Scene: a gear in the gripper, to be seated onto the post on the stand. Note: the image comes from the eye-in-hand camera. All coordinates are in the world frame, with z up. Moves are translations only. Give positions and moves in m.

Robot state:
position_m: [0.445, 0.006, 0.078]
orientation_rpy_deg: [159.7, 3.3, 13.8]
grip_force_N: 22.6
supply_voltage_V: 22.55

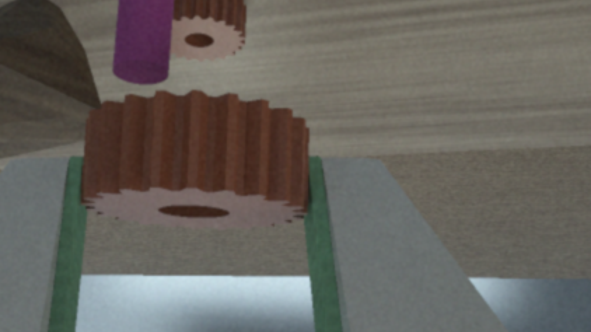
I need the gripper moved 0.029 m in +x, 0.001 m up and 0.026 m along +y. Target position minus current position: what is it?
[0.029, 0.026, 0.001]
